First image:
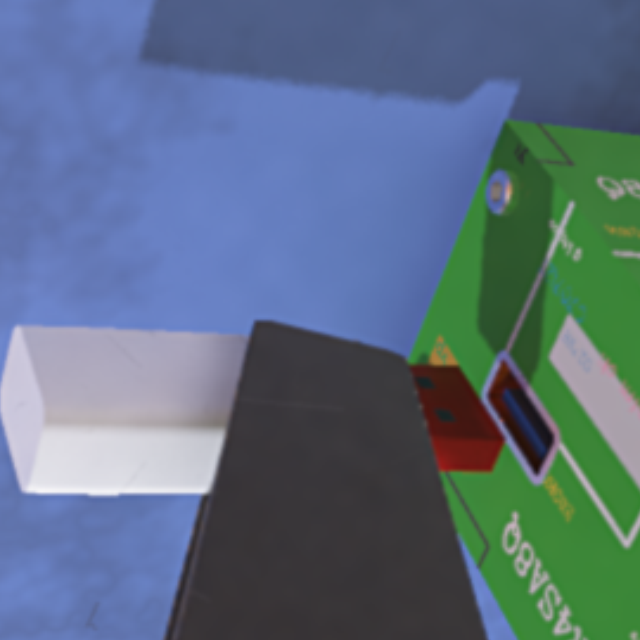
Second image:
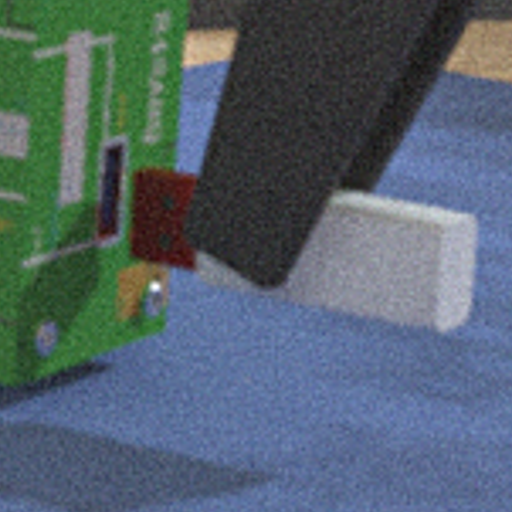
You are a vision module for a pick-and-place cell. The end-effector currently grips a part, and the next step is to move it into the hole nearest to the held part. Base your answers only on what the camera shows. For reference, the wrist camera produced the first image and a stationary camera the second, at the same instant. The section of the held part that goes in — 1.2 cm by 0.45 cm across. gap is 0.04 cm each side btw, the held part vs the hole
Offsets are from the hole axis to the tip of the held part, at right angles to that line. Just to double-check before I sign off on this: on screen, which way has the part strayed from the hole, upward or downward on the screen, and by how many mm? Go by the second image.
Downward, 1.9 mm

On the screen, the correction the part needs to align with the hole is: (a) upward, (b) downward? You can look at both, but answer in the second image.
(a) upward

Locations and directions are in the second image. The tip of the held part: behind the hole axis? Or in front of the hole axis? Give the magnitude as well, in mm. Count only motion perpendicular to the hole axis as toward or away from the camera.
behind, 2.9 mm

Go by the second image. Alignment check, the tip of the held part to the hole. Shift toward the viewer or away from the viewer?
toward

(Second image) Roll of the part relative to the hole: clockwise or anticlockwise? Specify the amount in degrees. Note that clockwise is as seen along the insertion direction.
anticlockwise, 1°
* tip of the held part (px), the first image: (476, 417)
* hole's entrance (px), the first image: (519, 416)
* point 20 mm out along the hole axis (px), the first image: (339, 412)
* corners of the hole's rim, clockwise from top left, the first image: (503, 356), (557, 437), (537, 479), (485, 396)
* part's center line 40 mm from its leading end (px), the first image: (93, 409)
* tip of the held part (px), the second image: (138, 211)
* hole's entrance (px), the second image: (111, 192)
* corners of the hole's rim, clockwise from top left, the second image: (104, 147), (124, 141), (118, 236), (97, 242)
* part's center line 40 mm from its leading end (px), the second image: (409, 264)
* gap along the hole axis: 2.9 mm
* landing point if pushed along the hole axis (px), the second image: (119, 208)
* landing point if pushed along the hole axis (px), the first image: (501, 418)

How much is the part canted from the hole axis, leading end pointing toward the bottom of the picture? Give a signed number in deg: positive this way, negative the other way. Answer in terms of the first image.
0
